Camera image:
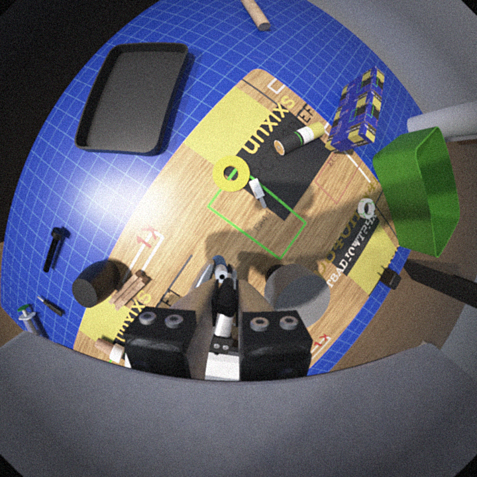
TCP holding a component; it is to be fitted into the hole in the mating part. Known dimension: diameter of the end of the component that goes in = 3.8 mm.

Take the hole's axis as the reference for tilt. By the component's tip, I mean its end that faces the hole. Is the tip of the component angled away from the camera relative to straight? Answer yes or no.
yes

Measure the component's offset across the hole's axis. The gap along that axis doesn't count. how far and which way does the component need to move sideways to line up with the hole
5 mm left

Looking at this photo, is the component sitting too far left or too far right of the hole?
It's sitting too far right.

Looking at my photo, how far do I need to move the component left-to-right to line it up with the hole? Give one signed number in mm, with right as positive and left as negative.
-5 mm

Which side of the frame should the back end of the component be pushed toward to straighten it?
Right

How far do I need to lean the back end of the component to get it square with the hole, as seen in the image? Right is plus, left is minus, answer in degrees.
8.7°

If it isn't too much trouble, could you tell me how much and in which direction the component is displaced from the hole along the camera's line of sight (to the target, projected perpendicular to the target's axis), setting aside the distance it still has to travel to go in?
2 mm toward the camera

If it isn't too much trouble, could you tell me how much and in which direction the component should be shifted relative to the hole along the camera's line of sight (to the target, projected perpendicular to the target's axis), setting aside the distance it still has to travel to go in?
2 mm away from the camera

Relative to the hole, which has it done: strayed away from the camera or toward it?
toward
